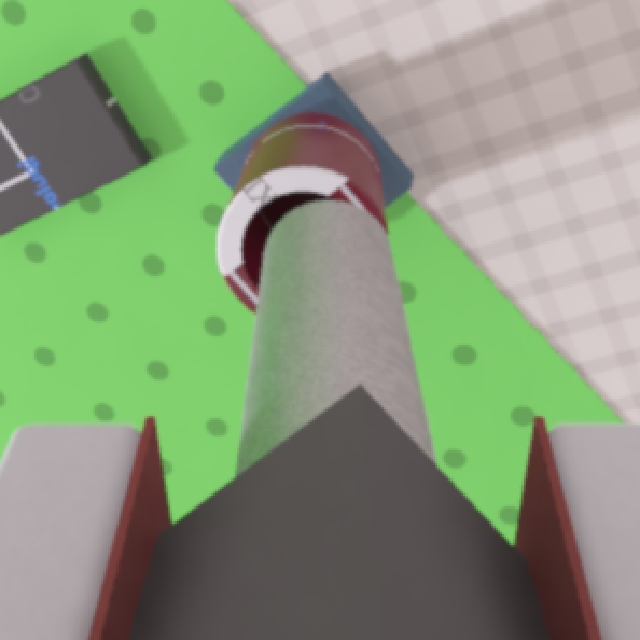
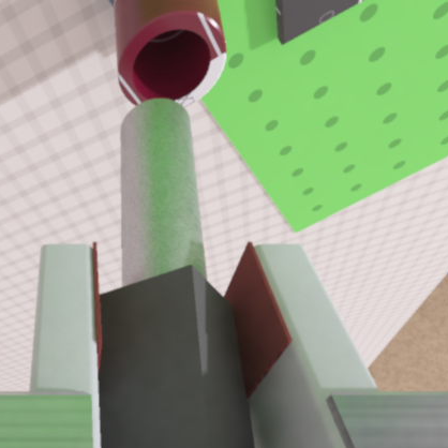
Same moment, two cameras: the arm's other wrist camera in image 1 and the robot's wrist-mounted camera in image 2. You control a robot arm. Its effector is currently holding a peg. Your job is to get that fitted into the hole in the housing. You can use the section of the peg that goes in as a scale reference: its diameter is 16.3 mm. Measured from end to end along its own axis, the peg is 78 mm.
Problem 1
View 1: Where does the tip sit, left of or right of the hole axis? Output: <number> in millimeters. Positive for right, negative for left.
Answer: 3
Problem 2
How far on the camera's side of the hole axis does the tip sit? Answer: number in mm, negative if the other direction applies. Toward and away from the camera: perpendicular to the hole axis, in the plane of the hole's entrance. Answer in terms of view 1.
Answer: 5
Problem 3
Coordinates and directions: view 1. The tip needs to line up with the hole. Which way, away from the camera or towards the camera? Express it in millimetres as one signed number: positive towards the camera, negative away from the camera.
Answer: -5
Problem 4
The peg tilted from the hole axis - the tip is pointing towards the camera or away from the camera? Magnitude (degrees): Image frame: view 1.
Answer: towards, 2 degrees
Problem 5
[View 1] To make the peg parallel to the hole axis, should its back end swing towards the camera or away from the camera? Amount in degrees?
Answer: towards, 2 degrees
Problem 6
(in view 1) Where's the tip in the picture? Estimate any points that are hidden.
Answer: (328, 254)
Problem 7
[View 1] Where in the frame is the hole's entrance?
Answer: (303, 250)
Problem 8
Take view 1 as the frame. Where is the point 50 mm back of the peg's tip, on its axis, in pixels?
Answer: (341, 592)
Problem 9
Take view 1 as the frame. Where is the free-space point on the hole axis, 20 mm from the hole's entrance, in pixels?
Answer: (295, 318)
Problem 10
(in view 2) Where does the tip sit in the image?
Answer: (154, 124)
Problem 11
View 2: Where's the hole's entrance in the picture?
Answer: (170, 69)
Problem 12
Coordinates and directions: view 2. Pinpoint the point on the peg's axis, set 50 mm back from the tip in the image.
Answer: (165, 316)
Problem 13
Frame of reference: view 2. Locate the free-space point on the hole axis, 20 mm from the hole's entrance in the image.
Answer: (178, 133)
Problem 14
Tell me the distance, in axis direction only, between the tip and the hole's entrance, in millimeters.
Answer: 12 mm
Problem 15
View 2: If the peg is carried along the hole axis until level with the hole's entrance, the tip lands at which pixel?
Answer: (151, 87)
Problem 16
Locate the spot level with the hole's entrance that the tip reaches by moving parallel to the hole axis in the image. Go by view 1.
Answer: (329, 219)
